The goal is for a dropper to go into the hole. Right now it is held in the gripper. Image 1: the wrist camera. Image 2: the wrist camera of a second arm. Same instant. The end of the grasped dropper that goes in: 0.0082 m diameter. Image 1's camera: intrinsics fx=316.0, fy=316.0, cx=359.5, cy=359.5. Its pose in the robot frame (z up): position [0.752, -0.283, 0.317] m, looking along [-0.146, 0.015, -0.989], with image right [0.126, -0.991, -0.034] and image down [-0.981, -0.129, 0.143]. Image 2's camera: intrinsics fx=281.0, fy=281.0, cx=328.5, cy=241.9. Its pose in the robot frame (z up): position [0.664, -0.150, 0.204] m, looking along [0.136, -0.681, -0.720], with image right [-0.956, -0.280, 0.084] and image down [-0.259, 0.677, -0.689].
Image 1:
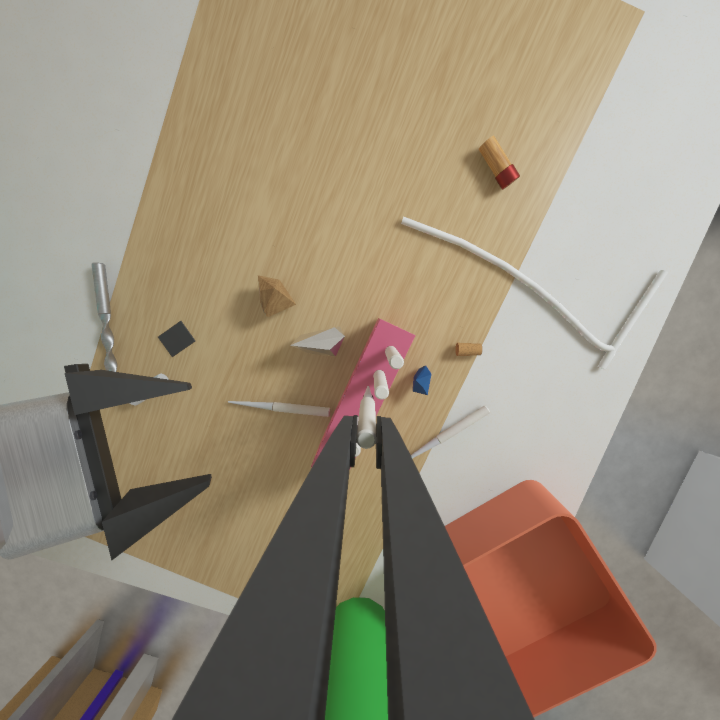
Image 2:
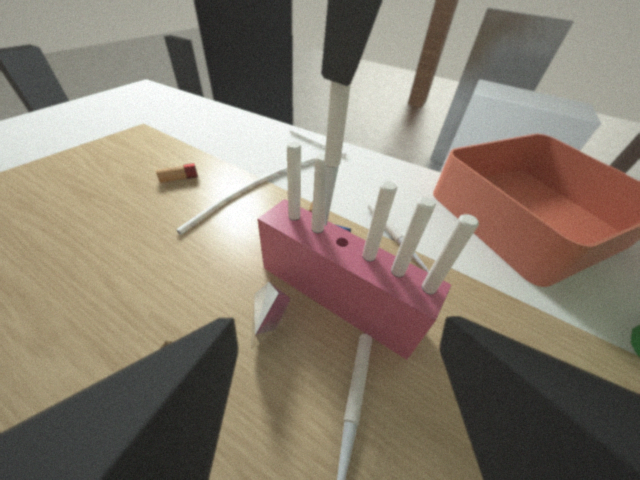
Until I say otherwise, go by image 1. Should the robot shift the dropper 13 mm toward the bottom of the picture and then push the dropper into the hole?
Yes. It's already straight, so go ahead.
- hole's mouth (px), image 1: (368, 398)
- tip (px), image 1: (368, 386)
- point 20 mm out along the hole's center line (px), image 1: (367, 405)
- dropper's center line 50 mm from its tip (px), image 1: (367, 405)
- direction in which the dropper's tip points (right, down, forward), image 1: [0.03, -0.14, 0.99]
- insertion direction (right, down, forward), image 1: [0.03, -0.14, 0.99]
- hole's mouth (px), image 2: (342, 242)
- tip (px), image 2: (325, 224)
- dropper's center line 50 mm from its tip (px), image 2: (332, 158)
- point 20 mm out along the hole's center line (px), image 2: (345, 221)
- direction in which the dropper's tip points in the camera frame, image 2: [-0.09, 0.69, 0.72]
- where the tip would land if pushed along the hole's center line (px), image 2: (324, 238)
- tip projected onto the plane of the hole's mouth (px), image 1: (368, 383)

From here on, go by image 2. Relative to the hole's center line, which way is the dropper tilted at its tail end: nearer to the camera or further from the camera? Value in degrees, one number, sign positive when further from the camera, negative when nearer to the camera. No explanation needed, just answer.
0

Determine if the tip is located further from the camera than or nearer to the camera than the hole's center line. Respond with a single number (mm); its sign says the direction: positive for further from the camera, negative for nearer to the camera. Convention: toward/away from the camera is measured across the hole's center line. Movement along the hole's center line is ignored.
1

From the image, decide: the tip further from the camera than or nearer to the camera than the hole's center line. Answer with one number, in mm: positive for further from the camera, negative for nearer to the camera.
1
